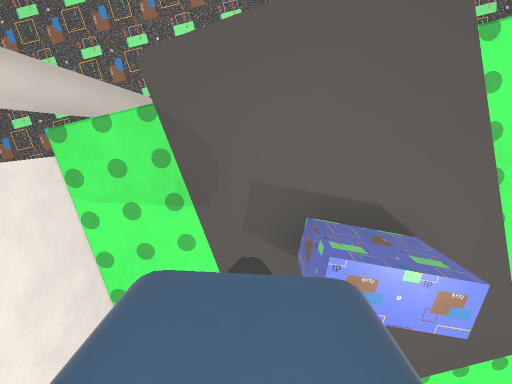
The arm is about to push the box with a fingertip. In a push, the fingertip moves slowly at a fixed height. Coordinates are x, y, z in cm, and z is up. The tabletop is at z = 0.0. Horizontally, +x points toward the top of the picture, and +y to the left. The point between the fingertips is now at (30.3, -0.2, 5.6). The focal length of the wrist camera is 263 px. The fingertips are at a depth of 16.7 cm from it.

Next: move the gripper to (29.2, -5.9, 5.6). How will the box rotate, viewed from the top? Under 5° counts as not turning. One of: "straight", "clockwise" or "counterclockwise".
straight

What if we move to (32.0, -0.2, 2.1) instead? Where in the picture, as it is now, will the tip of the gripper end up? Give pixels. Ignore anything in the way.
(251, 217)

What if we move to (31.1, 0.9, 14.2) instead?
(207, 367)
